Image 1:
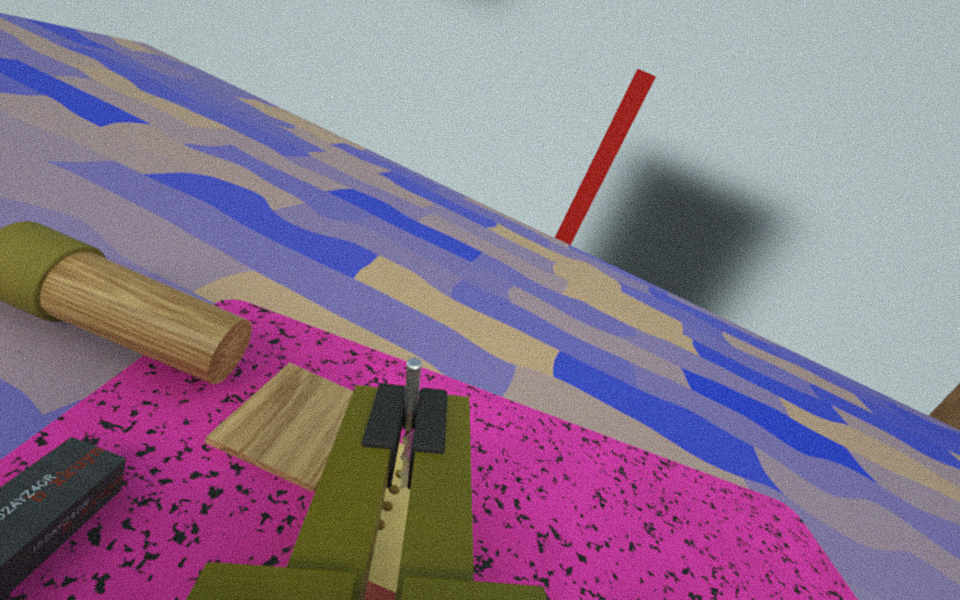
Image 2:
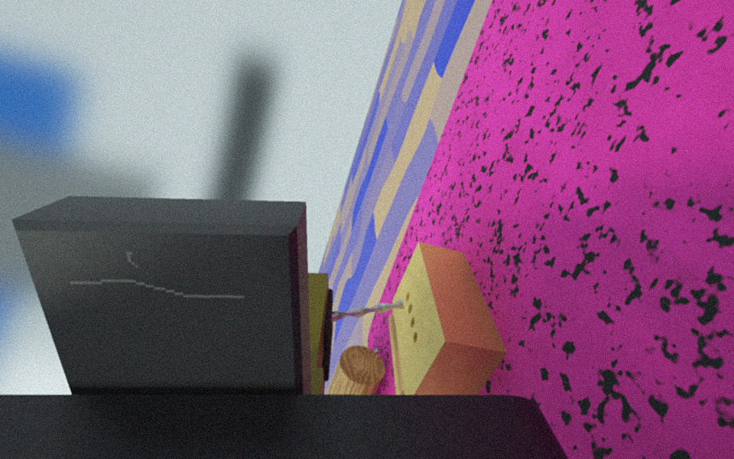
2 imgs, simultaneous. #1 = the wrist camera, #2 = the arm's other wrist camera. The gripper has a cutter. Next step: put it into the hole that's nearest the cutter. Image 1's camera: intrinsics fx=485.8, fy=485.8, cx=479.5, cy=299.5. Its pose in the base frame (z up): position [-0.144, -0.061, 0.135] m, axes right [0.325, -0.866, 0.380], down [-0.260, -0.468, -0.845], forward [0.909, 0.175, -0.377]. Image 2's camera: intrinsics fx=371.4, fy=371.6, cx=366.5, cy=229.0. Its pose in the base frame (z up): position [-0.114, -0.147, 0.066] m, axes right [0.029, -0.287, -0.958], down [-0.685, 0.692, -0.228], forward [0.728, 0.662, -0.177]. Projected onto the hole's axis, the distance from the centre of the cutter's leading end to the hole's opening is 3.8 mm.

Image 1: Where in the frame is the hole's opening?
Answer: (394, 489)
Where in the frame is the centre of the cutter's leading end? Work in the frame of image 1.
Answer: (403, 485)
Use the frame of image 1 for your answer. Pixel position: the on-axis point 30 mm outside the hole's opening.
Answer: (427, 415)
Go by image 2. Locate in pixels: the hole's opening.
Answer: (410, 308)
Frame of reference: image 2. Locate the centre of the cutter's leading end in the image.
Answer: (402, 304)
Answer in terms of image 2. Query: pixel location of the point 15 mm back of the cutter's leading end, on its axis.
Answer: (364, 311)
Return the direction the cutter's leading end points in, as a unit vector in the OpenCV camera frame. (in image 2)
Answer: [0.94, -0.09, 0.32]
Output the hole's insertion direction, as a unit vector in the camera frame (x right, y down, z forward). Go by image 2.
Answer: [0.96, 0.23, 0.18]
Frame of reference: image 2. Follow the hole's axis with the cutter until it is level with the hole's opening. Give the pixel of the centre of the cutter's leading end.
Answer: (412, 306)
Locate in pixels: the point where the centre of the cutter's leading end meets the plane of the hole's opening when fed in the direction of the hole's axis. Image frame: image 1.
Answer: (399, 494)
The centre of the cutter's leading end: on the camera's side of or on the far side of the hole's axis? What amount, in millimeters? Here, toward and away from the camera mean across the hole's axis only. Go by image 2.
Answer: 2.2 mm to the camera's side
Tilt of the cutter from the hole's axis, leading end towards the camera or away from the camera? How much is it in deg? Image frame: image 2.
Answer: 6 degrees away
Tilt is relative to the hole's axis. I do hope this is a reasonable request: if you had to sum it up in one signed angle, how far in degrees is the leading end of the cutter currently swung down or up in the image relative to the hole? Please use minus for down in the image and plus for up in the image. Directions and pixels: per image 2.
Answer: +19°
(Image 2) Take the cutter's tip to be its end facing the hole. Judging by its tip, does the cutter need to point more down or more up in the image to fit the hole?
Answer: down
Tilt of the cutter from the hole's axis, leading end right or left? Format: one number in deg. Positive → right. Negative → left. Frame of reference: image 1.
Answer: +10
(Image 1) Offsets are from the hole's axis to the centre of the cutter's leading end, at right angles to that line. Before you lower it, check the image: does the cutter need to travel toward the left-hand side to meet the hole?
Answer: Yes
